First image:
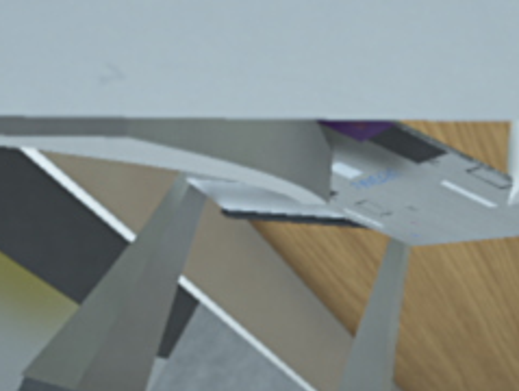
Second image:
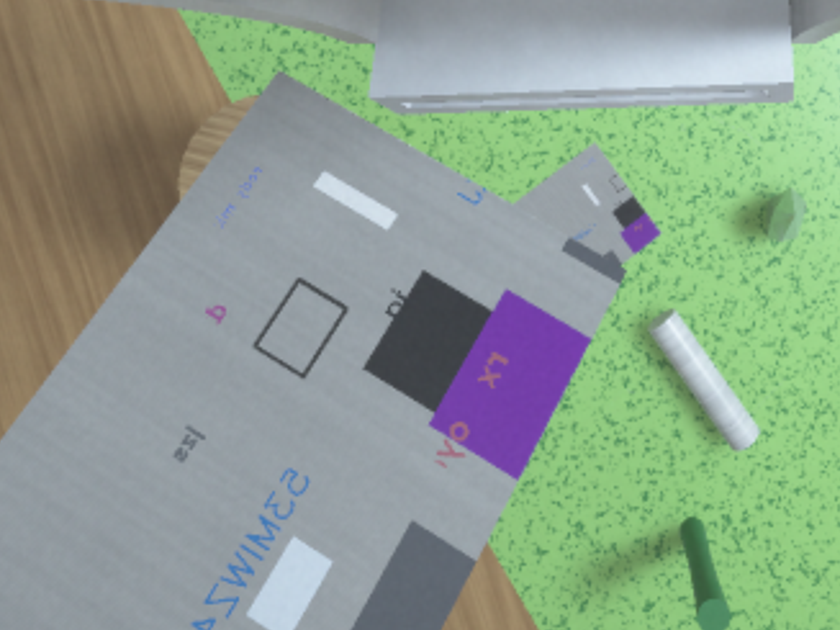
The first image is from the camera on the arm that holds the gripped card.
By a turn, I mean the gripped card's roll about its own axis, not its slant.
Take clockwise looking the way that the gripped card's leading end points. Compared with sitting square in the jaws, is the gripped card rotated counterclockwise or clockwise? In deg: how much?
20° clockwise

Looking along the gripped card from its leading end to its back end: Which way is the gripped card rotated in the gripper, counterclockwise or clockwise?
counterclockwise

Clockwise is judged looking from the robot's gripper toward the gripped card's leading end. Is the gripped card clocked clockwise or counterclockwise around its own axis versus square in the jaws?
clockwise
